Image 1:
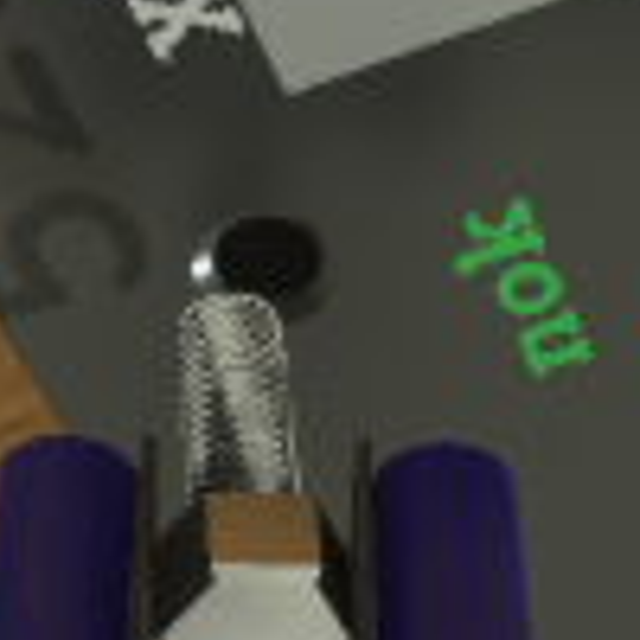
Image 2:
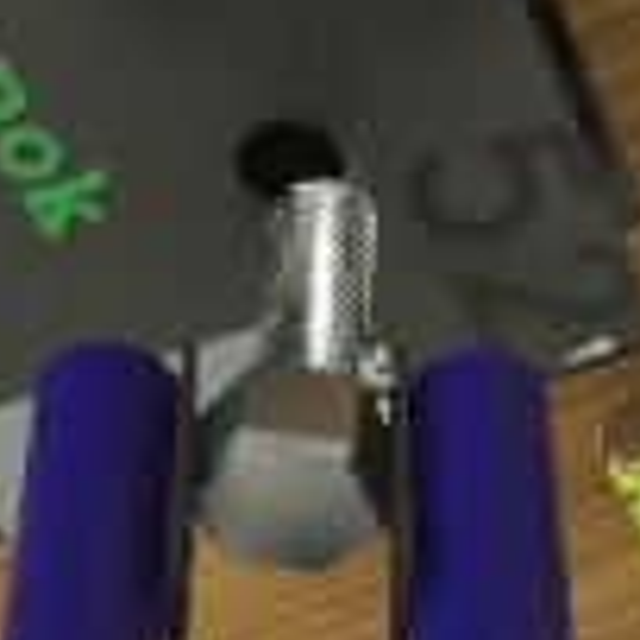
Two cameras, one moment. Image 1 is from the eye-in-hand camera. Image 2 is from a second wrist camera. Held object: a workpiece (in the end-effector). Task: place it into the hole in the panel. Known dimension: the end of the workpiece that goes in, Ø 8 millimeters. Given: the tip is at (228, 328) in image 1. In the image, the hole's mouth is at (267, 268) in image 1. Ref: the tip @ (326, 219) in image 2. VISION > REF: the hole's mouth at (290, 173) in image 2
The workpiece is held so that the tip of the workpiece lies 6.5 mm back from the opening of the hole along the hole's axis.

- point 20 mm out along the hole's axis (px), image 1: (265, 440)
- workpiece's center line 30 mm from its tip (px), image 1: (255, 627)
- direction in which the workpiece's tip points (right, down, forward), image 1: [-0.09, -0.70, 0.71]
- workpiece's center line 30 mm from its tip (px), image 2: (289, 500)
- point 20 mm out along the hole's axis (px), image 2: (285, 349)
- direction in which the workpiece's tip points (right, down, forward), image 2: [0.06, -0.67, 0.74]
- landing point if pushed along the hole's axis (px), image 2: (326, 165)
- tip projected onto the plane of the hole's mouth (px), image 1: (230, 276)

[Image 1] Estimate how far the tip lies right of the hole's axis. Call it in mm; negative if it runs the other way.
-2.8

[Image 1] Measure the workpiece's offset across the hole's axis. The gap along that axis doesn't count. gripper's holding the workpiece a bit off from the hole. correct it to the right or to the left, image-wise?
to the right

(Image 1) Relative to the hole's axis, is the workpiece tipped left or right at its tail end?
right

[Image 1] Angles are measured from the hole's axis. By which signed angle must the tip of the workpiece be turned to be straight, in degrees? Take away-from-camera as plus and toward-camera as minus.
+2°
